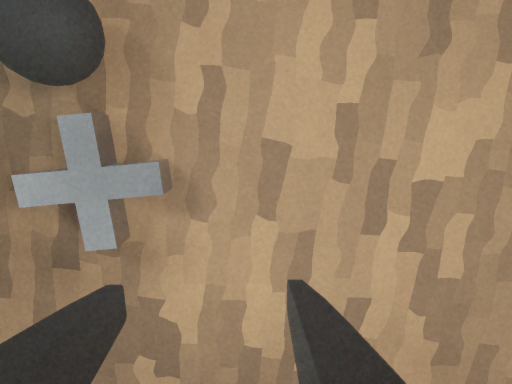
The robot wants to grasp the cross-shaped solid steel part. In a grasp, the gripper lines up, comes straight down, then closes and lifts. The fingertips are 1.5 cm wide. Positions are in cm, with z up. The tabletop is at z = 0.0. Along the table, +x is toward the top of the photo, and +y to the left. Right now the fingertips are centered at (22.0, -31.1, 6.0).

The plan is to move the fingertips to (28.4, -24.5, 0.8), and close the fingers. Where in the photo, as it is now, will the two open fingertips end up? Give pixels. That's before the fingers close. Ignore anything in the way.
(26, 127) and (146, 124)

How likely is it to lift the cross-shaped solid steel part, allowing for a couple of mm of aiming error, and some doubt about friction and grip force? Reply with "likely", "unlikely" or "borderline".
likely

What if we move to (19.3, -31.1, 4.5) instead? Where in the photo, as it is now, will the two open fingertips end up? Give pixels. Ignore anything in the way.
(144, 338) and (282, 334)

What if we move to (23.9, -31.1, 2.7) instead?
(151, 225) and (279, 222)

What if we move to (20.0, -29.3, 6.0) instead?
(84, 349) and (241, 344)

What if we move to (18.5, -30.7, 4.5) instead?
(138, 354) and (274, 350)

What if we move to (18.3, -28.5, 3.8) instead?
(96, 347) and (224, 344)

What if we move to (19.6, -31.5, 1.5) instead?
(171, 295) and (283, 292)

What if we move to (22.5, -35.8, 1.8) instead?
(253, 245) and (370, 241)
